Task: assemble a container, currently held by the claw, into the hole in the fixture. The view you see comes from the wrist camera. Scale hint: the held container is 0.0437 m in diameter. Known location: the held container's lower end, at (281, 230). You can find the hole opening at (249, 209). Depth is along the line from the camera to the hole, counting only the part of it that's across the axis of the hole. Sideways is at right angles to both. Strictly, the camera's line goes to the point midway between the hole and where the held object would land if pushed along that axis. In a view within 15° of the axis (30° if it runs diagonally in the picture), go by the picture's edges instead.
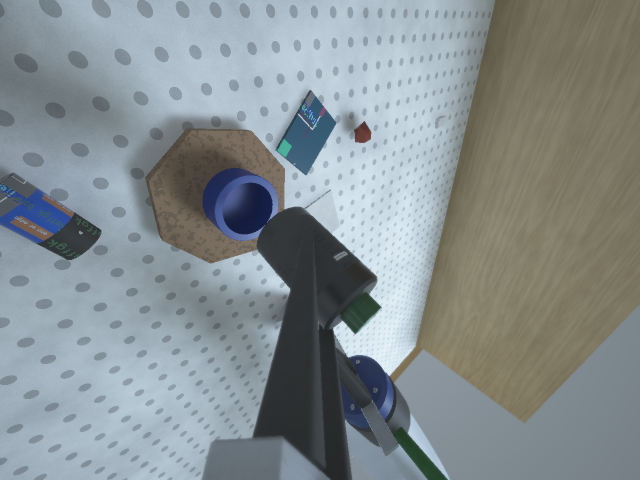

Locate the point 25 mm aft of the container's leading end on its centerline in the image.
(304, 254)
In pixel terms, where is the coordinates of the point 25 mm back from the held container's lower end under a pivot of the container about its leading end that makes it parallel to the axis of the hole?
(303, 244)
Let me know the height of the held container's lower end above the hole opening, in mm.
49.6
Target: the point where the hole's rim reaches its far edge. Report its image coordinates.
(267, 221)
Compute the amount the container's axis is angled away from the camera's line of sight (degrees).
60
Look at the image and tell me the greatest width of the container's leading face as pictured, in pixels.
57
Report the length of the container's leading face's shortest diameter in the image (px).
29
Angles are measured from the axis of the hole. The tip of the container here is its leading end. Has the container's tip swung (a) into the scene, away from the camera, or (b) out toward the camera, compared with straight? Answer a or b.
b
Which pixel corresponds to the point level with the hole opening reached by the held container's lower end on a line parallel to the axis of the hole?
(248, 208)
